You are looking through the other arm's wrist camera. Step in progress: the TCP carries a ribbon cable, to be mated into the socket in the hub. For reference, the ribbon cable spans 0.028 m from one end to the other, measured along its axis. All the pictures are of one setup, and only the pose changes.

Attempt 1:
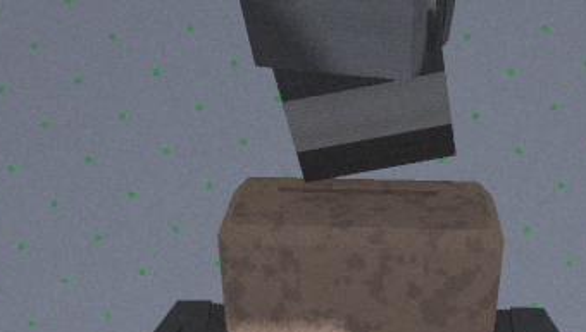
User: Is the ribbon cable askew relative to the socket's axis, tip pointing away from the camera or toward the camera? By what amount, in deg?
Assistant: 14 degrees away
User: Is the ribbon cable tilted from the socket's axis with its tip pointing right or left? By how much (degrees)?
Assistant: 12 degrees right
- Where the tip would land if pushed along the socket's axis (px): [379, 190]
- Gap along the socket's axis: 2.7 mm

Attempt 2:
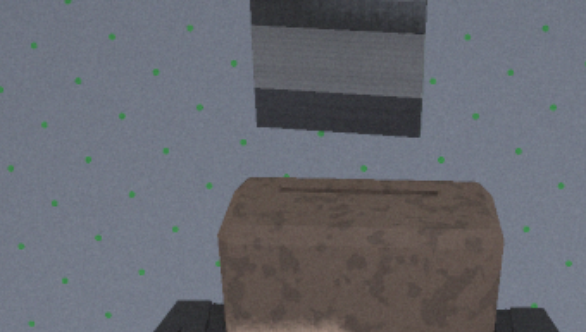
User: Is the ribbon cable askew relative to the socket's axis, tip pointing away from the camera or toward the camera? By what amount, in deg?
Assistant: 0 degrees
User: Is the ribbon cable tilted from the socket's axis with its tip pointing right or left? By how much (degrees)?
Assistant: 0 degrees
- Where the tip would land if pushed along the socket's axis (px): [338, 205]
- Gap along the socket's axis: 8.2 mm

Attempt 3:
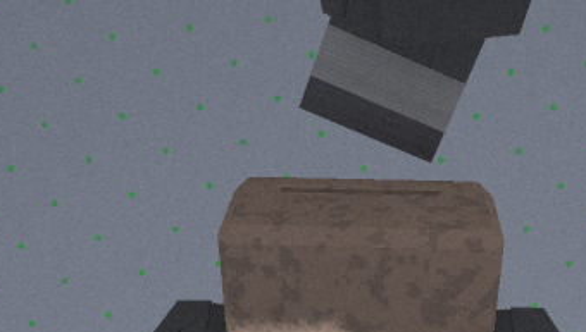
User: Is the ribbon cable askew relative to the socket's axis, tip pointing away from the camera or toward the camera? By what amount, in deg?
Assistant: 3 degrees toward
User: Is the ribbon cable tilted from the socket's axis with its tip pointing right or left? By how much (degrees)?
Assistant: 21 degrees left
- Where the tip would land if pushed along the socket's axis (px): [365, 161]
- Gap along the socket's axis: 3.2 mm

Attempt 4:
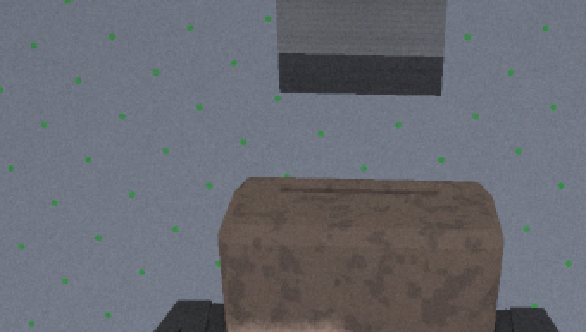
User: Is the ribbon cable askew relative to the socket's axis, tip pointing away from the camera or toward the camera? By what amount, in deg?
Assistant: 0 degrees
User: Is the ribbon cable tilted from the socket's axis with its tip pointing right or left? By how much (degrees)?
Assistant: 0 degrees
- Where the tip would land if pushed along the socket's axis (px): [359, 189]
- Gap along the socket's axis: 10.8 mm

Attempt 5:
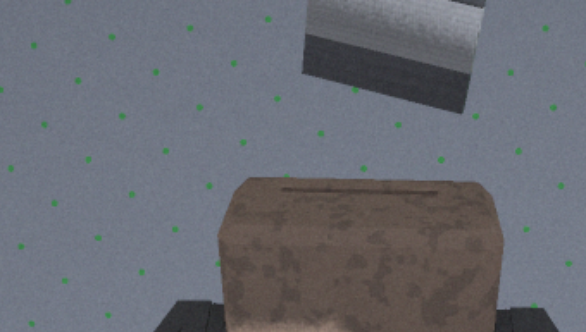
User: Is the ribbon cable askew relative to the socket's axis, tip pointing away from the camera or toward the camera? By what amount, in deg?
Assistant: 4 degrees away
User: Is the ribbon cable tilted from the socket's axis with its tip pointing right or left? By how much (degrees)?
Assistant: 7 degrees left
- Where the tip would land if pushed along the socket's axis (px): [379, 206]
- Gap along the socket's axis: 12.2 mm

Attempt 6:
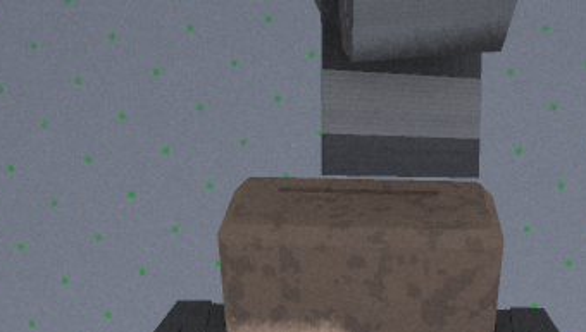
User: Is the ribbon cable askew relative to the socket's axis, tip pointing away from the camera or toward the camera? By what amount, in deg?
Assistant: 22 degrees toward
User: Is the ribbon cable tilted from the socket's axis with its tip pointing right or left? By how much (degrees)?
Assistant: 1 degree right
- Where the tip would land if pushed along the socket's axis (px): [400, 217]
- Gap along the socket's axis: 4.5 mm

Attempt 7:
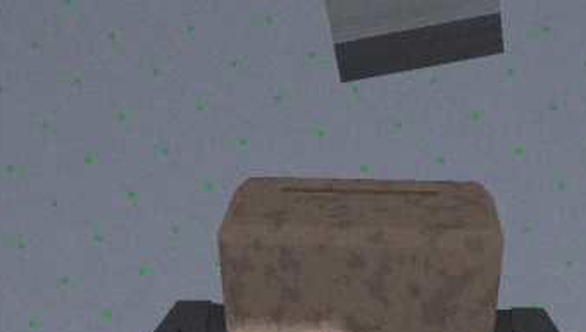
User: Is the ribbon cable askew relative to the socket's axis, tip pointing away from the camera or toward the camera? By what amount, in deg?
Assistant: 1 degree away
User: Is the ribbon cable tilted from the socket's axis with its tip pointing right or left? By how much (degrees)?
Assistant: 11 degrees right
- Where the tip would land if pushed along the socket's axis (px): [415, 191]
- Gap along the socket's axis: 13.6 mm

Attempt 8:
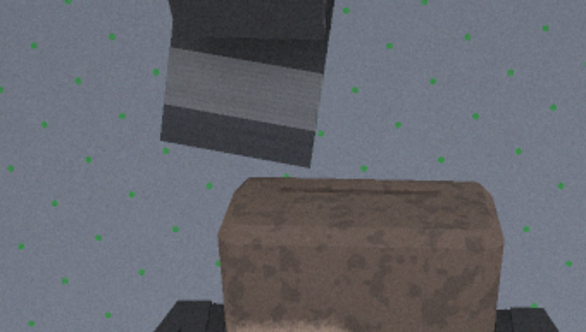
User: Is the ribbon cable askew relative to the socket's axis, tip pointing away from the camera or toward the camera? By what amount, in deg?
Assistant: 18 degrees toward
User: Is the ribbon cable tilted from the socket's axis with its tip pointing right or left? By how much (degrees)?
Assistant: 10 degrees left
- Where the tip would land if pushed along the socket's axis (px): [237, 185]
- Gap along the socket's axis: 3.6 mm
